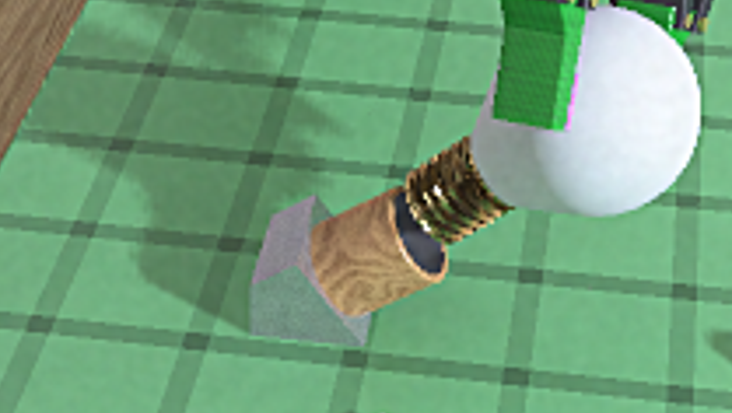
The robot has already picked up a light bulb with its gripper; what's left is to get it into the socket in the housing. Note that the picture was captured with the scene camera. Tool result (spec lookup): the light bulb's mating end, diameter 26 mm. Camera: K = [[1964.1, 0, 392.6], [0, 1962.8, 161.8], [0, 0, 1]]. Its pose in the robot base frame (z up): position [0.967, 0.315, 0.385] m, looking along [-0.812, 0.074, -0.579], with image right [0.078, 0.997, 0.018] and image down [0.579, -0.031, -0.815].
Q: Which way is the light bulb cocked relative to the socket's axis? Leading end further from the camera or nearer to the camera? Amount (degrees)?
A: further, 4°

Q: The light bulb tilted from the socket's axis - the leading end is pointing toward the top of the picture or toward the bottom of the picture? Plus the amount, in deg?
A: down, 5°

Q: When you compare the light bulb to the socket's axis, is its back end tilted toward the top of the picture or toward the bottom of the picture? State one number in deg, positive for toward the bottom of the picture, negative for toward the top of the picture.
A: -5

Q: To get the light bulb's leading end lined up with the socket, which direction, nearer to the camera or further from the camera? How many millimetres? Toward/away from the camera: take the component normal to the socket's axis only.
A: Unclear from this view: probably between 5.0 mm nearer and 6.0 mm further. A closer look or another angle would help.

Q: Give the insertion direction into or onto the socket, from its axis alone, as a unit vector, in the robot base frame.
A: [-0.17, -0.80, -0.58]

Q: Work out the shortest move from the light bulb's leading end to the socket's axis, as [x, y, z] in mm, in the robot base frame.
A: [4.0, 1.6, -3.4]

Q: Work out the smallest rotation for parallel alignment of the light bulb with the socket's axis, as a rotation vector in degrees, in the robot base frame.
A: [-6, 1, 1]
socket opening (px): [419, 233]
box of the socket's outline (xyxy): [393, 191, 444, 275]
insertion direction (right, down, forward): [-0.82, 0.39, 0.42]
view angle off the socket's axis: 65°
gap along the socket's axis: 6.5 mm
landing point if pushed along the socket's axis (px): [412, 216]
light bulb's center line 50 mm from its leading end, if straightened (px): [576, 140]
